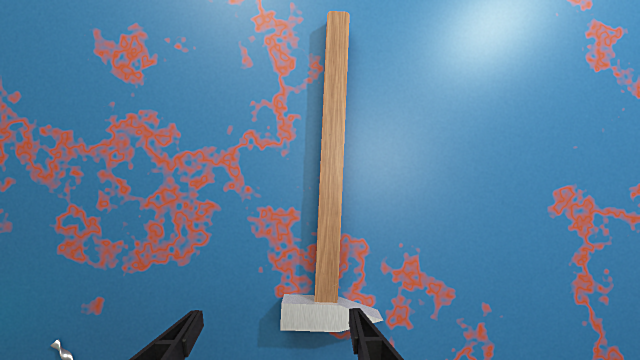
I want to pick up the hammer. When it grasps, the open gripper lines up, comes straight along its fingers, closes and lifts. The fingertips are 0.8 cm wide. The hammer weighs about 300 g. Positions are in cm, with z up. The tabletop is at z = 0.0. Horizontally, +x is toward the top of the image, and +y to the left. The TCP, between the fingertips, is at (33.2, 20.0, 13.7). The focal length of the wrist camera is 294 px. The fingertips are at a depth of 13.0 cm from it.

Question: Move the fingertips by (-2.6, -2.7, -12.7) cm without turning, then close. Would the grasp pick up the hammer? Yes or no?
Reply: Yes
